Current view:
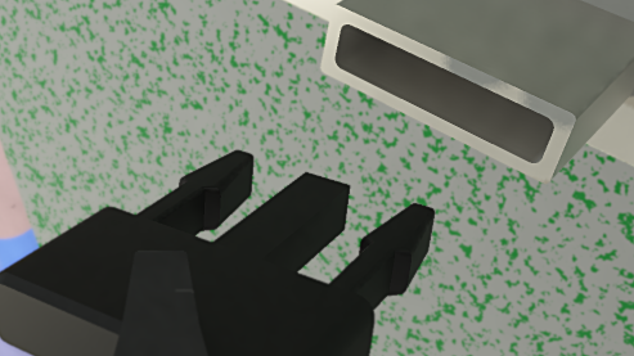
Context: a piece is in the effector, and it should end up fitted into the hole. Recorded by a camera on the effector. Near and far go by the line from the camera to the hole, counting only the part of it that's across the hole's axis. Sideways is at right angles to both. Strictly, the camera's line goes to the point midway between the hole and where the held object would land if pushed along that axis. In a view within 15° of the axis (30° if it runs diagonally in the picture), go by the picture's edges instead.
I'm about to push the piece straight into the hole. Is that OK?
Not yet. Swing the piece's rear end 12° away from the camera, pivoting on its leading end. Roll it 10° clockwise, as seen from its rear end. Move the piece 1.7 mm up in the image and 7.4 mm towards the camera. Then push it straight in.
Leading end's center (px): [326, 199]
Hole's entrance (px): [437, 91]
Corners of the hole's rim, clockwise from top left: [342, 21], [557, 121], [538, 166], [333, 65]
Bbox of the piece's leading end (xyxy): [231, 148, 436, 254]
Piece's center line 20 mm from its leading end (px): [253, 259]
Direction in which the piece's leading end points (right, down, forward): [0.57, -0.39, 0.72]
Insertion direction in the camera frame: [0.66, -0.49, 0.57]
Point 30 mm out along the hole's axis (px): [318, 189]
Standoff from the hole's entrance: 23.2 mm
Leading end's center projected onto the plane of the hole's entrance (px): [414, 126]
